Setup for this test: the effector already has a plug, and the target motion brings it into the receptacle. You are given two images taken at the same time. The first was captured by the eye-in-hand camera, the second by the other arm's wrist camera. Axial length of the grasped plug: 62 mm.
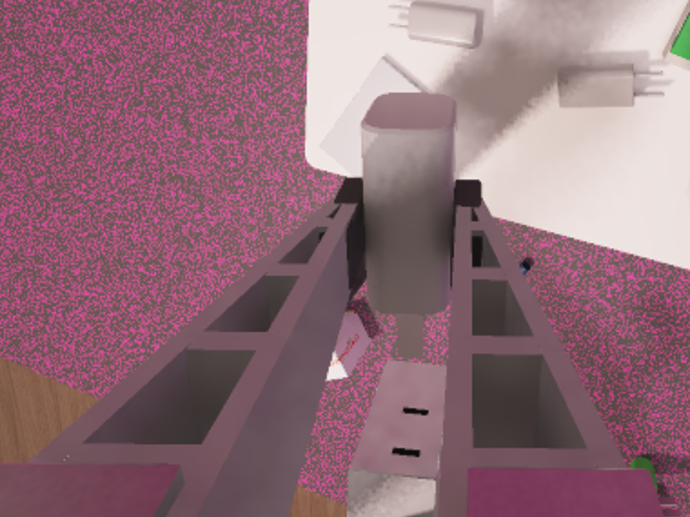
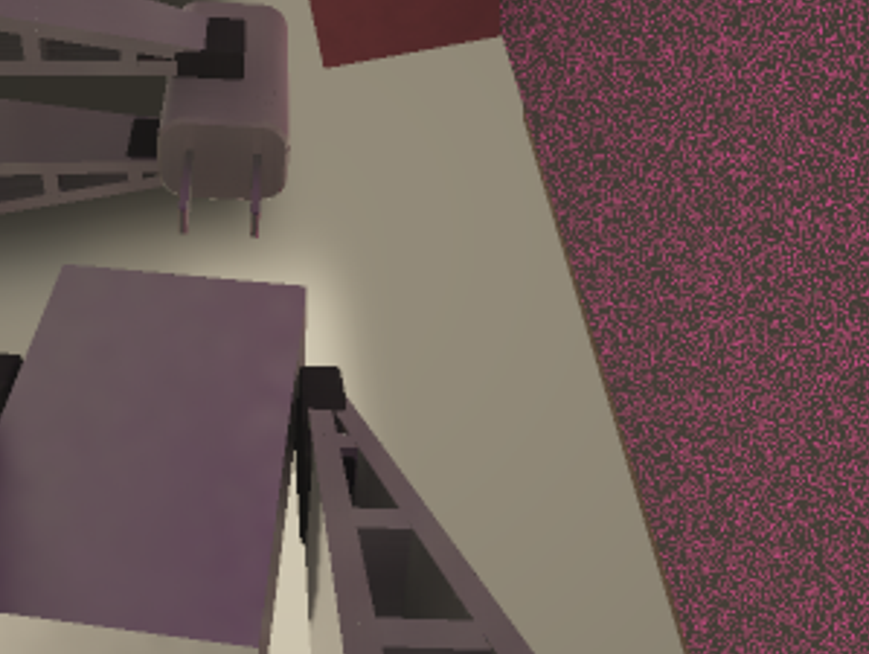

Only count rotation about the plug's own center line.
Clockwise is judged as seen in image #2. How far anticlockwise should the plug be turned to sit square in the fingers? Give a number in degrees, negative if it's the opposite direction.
0

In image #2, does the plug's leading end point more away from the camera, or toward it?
toward

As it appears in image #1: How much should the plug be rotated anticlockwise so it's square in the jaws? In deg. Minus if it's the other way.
0
